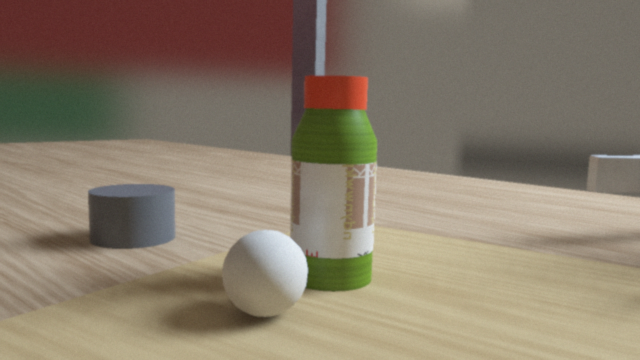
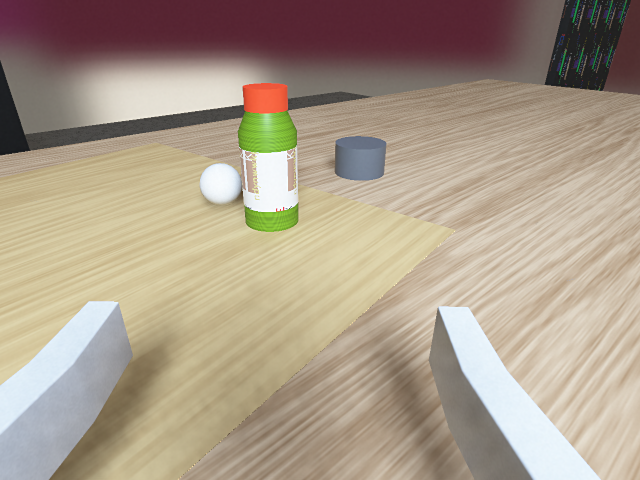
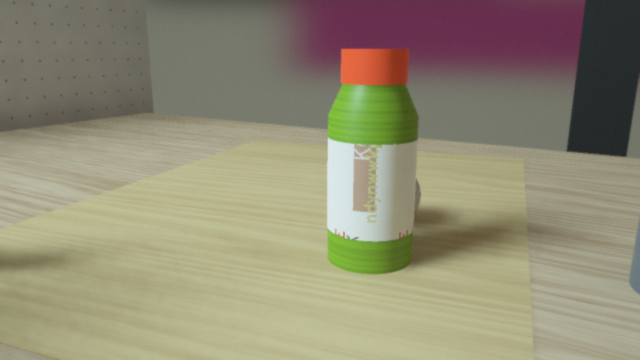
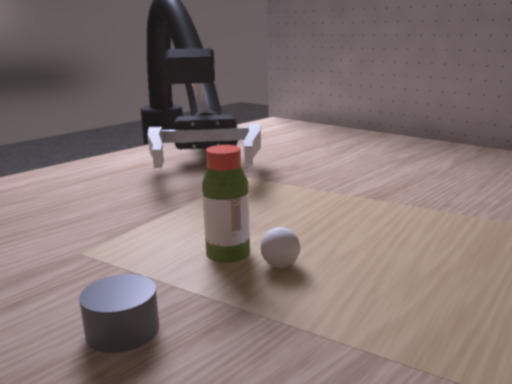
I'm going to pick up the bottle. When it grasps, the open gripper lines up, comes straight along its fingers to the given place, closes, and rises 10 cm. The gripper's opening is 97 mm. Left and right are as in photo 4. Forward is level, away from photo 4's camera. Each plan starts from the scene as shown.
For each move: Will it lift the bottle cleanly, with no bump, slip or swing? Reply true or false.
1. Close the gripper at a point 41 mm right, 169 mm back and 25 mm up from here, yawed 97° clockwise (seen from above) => true
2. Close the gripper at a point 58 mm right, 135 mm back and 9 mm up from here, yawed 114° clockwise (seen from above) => false
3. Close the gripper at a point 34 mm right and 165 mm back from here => true
